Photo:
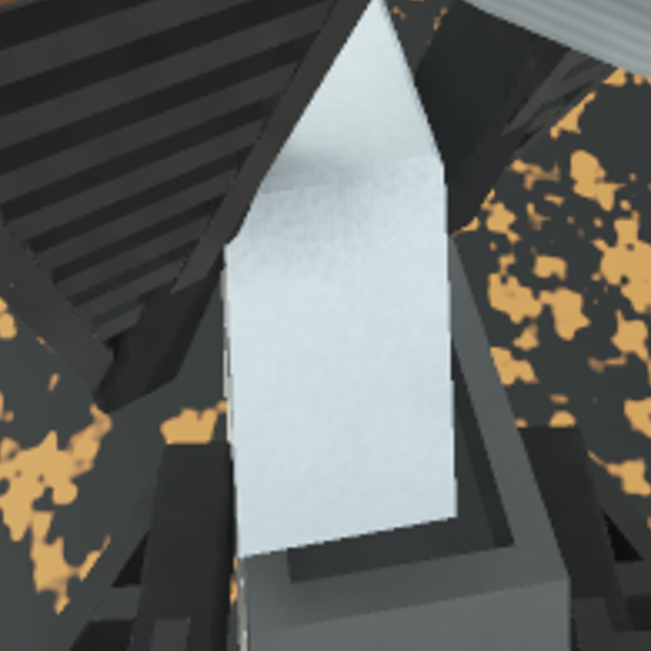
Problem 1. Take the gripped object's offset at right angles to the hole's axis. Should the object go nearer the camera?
No

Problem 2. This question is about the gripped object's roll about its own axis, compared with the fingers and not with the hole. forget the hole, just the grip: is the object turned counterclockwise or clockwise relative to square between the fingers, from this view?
clockwise

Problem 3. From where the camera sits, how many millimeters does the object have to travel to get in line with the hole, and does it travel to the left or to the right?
3.8 mm, to the right

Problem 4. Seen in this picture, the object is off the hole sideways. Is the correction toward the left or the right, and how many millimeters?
Toward the right, 3.8 mm

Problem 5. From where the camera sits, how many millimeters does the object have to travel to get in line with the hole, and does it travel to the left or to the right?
3.8 mm, to the right
